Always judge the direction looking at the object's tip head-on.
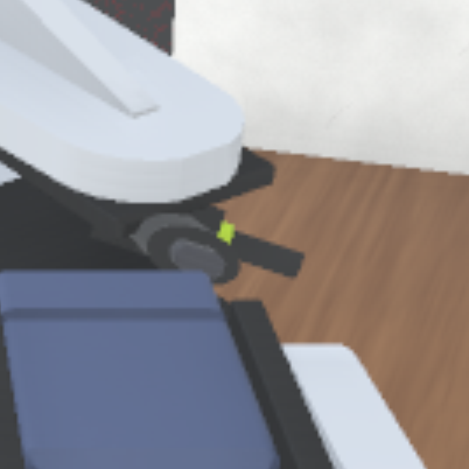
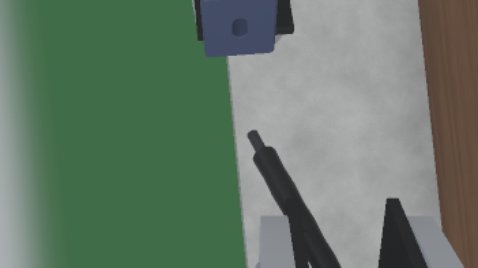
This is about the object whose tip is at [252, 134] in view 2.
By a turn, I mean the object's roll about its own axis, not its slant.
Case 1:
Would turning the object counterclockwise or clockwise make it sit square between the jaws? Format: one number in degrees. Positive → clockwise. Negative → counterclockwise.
-16
